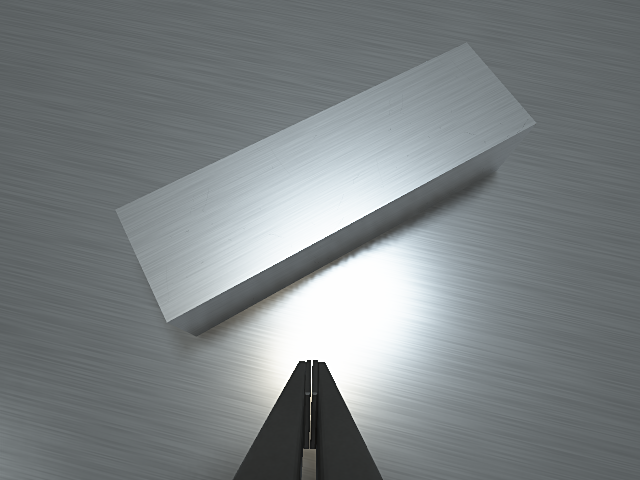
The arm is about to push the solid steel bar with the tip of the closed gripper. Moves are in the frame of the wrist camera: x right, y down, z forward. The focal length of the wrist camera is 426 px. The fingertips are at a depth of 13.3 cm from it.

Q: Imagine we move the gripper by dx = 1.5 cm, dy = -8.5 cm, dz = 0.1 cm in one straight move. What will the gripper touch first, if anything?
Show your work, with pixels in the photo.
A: Path of the gripper's tip: [311, 383] to [357, 114]
Height above the table: 0.9 cm to 3.6 cm
After 3.6 cm, a finger hits the solid steel bar at [318, 246].
Answer: The solid steel bar
